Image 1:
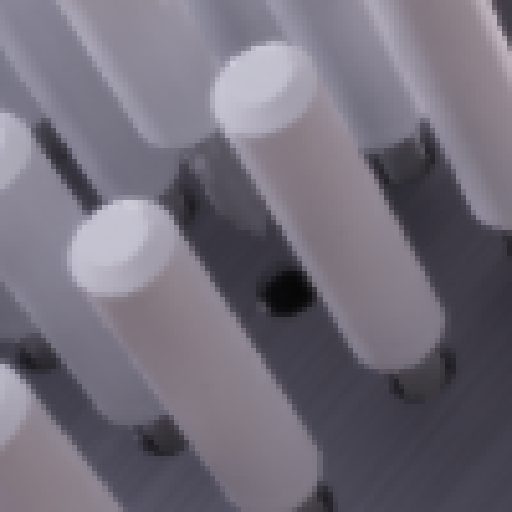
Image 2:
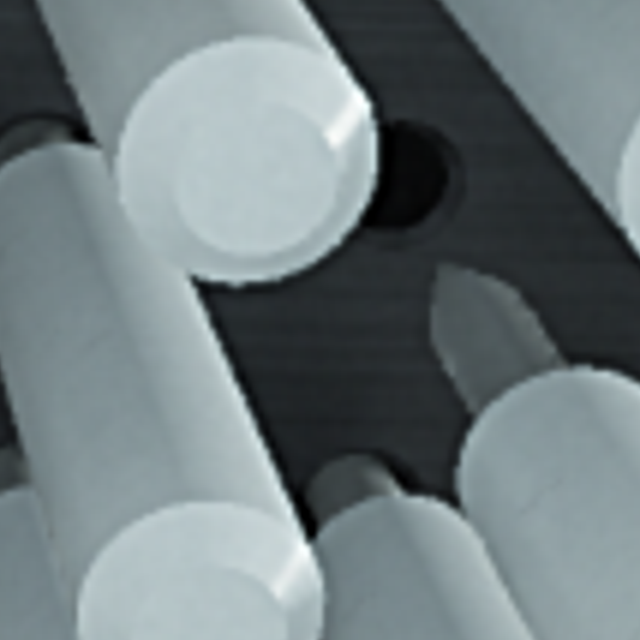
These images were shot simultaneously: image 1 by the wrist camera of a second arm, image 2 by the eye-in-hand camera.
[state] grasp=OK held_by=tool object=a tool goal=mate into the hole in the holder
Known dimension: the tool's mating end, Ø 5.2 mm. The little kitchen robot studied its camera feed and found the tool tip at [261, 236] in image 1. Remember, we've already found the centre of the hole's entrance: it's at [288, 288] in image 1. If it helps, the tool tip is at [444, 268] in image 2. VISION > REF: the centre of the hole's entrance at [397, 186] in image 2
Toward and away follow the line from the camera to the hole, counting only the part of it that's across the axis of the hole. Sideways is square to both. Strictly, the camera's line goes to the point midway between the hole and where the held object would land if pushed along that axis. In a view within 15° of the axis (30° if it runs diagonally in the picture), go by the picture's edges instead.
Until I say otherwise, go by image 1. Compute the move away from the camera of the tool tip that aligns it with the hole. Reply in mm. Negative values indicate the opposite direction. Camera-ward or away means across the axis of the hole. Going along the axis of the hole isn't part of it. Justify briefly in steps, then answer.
Image 1: tip at [261, 236], hole at [288, 288]
Image 2: tip at [444, 268], hole at [397, 186]
Let g be the gap along the axis, d the offset away from image 1's camera, and s the offset to the right in image 1
s ≈ 0.3 mm
In image 1 it looks 6.3 mm out along the axis: 0.61 g + 0.79 d = 6.3
In image 2 it looks 5.1 mm out along the axis: 0.41 g - 0.48 d + 0.77 s = 5.1
Solving: g = 11.1 mm, d = -0.6 mm
Answer: 0.6

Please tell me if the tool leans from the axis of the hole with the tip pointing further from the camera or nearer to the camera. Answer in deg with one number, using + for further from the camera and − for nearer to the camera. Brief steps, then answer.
Tip at [261, 236]
30 mm back along its center line: [167, 80]
If it were straight, that would be at [167, 78]
The difference has a component of 1.6 px nearer to the camera
At about 7.34 px/mm, that's 1.6 / 7.34 = 0.2 mm
Its back end leans asin(0.2 / 30) = 0° that way
Answer: 0
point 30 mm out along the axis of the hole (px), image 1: [198, 138]
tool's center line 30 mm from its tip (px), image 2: [596, 515]
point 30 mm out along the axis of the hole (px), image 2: [534, 400]
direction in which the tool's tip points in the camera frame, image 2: [-0.01, -0.36, 0.93]
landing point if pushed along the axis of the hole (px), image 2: [398, 195]
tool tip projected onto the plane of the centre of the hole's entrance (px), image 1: [292, 289]
